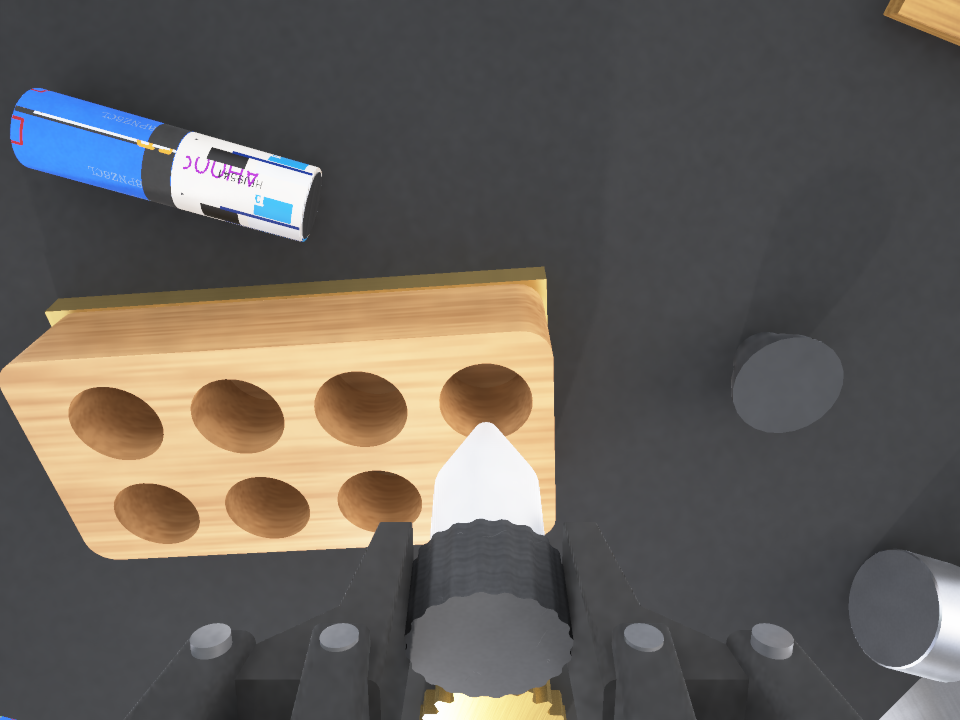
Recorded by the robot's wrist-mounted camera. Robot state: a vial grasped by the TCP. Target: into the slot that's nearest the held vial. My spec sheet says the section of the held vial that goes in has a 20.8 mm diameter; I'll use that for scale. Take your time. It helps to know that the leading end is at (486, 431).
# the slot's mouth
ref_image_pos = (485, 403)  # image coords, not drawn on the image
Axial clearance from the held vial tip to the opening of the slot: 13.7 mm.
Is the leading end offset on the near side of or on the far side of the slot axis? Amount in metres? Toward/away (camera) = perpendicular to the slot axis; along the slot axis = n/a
Near side, 0.0020 m
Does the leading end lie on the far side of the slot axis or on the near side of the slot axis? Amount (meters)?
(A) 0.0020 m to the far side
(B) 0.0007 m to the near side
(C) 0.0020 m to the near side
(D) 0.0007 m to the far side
C
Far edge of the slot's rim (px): (486, 440)
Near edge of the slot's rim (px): (485, 363)
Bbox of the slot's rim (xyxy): [439, 363, 532, 440]
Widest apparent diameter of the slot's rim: 93 px
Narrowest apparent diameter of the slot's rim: 76 px
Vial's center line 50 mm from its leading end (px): (488, 627)
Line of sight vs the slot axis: 35 deg
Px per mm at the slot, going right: 4.1
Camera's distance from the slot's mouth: 15.8 cm
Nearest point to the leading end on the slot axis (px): (486, 438)
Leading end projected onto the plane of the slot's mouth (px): (485, 396)
